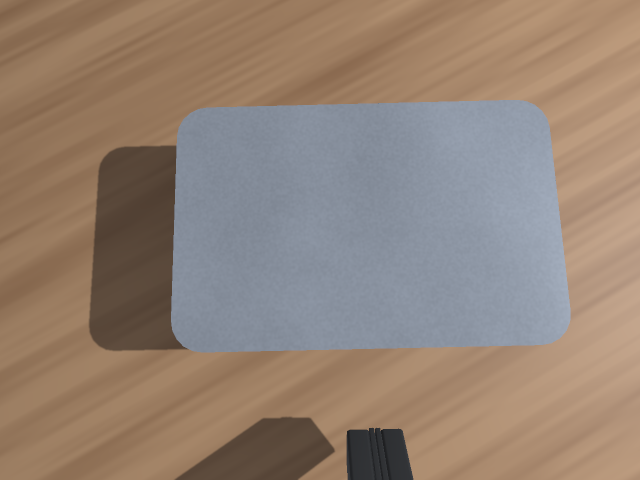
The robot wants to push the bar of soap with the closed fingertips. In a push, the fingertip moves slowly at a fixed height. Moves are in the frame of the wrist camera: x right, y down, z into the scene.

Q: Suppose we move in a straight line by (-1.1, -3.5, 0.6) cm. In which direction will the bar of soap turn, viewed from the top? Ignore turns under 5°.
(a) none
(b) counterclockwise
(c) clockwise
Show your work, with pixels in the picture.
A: The push goes from (373, 444) to (319, 276).
In the picture, it goes mostly up.
The center of mass is at (361, 230).
The push's line passes left of the center of mass.
Pushing up, left of the center of mass, turns it clockwise.
Answer: c

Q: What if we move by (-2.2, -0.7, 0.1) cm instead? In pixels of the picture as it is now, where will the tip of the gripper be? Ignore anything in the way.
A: (267, 411)
